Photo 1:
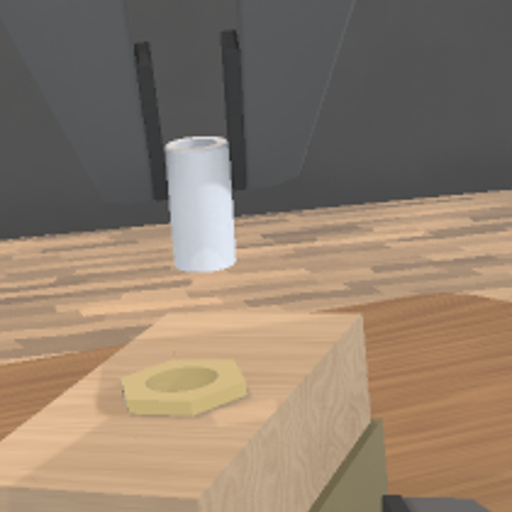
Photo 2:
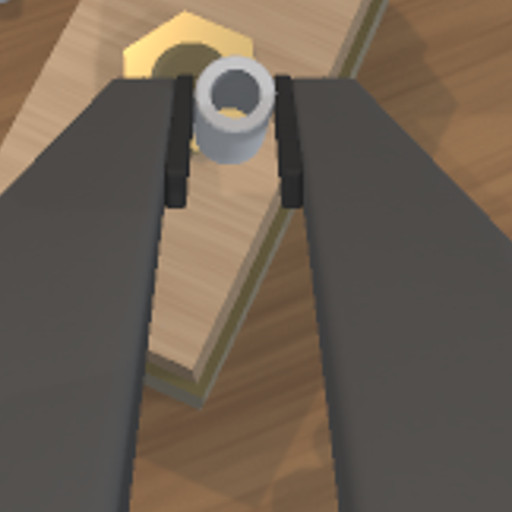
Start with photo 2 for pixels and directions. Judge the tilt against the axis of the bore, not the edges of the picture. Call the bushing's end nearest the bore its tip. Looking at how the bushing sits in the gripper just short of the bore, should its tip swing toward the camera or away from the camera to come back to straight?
Its tip should swing 5° toward the camera.
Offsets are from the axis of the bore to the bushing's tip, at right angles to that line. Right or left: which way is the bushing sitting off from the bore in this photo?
right
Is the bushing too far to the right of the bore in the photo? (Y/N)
Y
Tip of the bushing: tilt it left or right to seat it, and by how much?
Right by 2°
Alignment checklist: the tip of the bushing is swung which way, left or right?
left
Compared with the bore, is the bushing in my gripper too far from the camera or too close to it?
It's too close to the camera.
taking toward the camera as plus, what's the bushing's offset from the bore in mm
+14.5 mm
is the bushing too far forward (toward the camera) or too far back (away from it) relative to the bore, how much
too far forward, 14.5 mm
